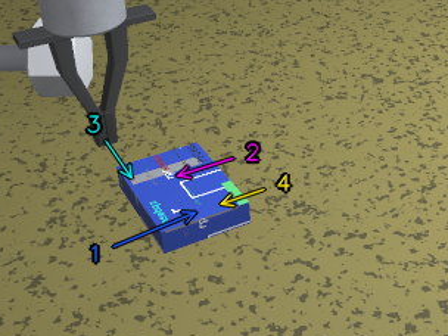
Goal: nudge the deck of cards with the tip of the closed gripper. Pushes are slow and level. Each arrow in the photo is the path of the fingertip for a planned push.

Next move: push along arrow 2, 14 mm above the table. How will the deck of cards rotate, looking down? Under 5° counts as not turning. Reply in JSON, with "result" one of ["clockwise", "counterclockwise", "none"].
{"result": "counterclockwise"}
